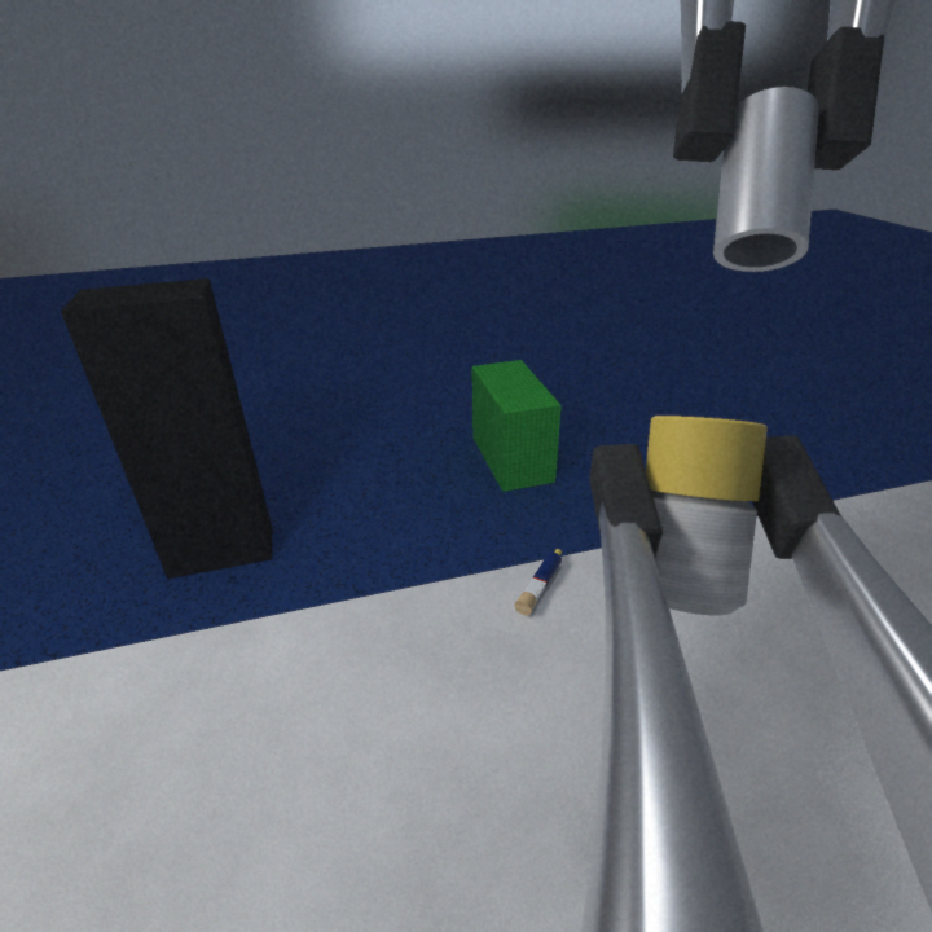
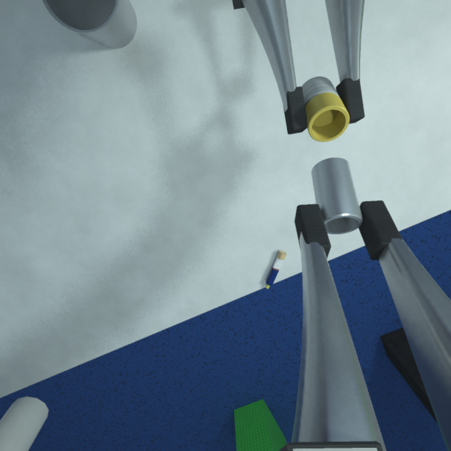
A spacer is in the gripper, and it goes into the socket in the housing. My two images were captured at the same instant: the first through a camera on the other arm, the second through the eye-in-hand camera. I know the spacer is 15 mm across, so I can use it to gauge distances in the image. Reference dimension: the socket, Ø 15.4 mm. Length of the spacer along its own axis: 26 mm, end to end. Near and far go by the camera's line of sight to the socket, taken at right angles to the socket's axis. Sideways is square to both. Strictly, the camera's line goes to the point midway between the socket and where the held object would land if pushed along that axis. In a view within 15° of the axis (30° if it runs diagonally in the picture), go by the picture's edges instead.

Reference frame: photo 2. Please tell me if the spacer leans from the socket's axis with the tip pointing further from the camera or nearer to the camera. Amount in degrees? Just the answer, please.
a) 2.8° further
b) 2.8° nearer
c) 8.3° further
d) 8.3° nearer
d
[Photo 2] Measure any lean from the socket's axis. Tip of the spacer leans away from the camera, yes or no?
No
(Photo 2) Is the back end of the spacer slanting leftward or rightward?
It slants leftward.
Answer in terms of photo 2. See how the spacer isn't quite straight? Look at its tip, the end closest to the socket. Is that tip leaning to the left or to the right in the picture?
Right
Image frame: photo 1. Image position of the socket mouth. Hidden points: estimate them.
(707, 421)
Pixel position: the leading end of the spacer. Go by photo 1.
(759, 251)
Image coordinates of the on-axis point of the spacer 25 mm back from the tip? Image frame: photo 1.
(770, 121)
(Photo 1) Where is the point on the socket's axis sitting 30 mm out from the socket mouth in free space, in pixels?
(727, 248)
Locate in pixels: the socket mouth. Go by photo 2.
(328, 125)
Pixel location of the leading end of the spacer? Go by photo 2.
(330, 170)
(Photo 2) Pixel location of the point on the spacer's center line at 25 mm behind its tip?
(340, 223)
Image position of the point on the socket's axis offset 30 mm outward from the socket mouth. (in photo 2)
(346, 165)
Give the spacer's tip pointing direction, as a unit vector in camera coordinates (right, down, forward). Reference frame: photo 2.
[0.03, -0.87, 0.49]
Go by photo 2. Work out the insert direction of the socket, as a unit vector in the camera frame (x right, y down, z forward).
[-0.01, -0.76, 0.65]
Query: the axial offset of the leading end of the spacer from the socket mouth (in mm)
30.4 mm
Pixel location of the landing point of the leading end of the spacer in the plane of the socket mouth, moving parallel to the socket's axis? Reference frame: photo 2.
(315, 129)
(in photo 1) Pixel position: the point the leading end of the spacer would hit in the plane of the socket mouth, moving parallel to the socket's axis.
(739, 424)
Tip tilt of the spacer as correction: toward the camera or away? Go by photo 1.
As correction, the tip should be tilted 10.9° away from the camera.
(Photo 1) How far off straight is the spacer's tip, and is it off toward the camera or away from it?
10.9°, toward the camera
